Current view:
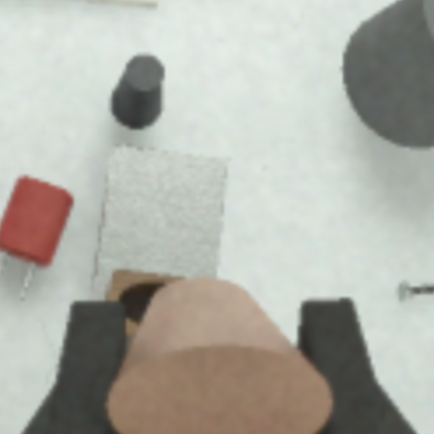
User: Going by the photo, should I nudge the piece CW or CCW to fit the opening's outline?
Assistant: Nudge it 7° CW.

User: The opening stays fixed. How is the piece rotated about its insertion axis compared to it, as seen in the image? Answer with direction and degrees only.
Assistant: counterclockwise 7 degrees

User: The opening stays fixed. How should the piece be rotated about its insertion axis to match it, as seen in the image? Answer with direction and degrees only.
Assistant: clockwise 7 degrees

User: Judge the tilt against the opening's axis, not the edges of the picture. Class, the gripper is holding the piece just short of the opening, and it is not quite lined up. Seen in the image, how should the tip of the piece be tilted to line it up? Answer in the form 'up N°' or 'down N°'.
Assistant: down 10°

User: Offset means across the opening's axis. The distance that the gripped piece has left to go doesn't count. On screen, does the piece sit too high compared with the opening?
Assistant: No

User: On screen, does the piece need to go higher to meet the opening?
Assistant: Yes

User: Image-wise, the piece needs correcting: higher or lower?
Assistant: Higher

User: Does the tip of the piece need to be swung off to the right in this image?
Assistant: No.

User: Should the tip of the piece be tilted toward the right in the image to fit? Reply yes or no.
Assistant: no

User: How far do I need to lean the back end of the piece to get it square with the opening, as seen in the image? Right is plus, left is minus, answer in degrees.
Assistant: 8°

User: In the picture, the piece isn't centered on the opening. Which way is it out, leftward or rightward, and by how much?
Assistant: Rightward, 5 mm
